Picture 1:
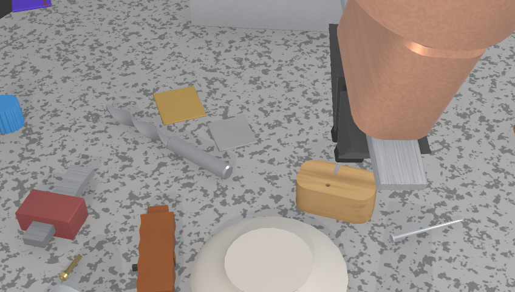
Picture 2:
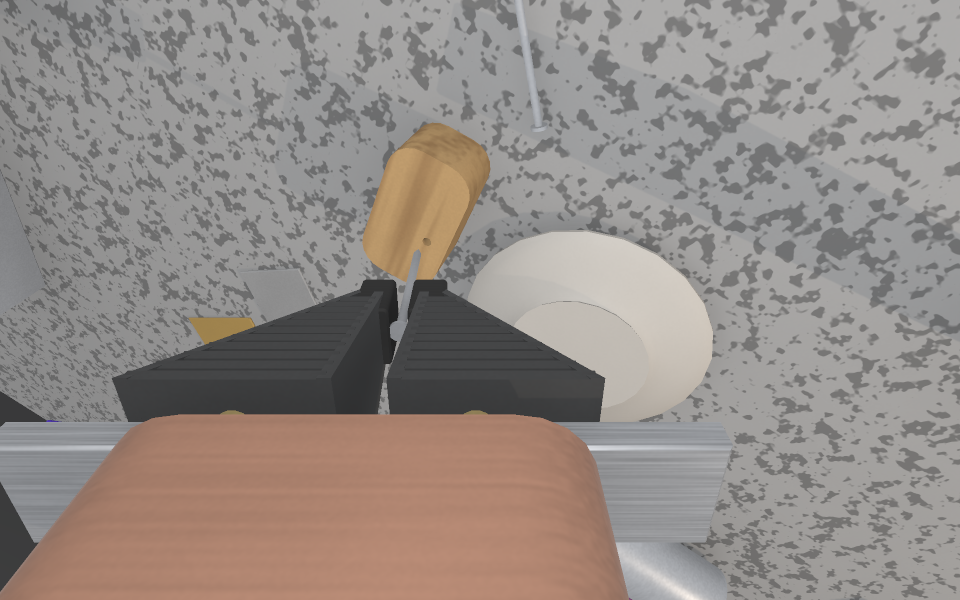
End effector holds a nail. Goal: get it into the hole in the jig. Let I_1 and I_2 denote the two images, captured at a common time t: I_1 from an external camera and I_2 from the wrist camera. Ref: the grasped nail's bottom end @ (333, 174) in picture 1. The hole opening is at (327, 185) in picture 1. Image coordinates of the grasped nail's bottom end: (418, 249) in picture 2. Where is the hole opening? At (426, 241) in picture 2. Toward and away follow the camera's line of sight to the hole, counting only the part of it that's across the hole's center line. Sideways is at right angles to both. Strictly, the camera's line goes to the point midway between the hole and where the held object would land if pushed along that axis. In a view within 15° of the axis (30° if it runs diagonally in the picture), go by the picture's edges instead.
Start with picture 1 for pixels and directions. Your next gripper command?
Swing the nail's back end 12° left and 16° away from the camera, pivoting on its tip. Shift the nail 0.3 cm left and 0.1 cm away from the camera. Then slide it straight in.
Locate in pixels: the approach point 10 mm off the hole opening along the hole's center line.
(328, 172)
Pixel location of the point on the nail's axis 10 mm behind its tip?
(338, 165)
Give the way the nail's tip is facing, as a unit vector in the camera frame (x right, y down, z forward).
[-0.16, 0.53, 0.84]
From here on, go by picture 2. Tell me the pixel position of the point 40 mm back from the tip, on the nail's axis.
(401, 322)
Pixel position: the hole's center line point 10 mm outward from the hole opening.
(413, 259)
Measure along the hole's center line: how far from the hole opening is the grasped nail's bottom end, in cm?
0.9 cm
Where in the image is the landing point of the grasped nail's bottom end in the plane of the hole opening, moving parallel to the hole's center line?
(429, 234)
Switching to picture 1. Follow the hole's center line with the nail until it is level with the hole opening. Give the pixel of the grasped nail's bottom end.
(333, 186)
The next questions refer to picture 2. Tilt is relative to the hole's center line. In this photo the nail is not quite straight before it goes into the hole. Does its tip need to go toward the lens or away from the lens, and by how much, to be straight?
Toward the lens, 18°
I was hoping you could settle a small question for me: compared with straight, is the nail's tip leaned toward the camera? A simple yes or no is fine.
No
